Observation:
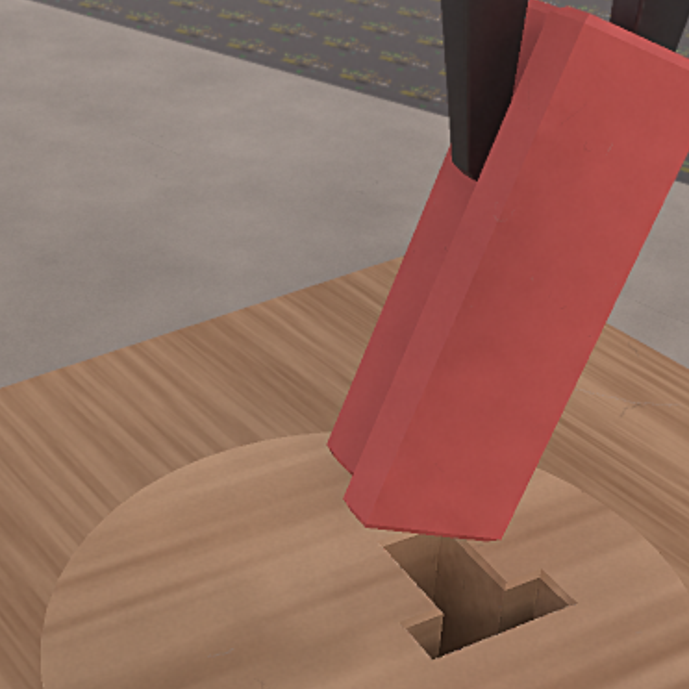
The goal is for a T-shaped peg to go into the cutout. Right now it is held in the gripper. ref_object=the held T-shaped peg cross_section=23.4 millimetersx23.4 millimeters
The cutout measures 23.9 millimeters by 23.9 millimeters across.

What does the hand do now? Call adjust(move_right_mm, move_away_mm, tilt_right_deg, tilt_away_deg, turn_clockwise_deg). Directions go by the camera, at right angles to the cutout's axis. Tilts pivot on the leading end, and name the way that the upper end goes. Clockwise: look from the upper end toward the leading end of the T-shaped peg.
adjust(10.6, 2.3, -17, -17, -4)
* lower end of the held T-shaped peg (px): (390, 495)
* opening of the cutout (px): (456, 578)
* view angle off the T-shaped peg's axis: 70°
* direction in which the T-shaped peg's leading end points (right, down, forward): [-0.36, 0.87, 0.34]
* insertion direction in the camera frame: [-0.03, 0.81, 0.59]
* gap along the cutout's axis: 15.8 mm
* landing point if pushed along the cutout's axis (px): (383, 580)
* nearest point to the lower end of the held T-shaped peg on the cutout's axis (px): (466, 494)
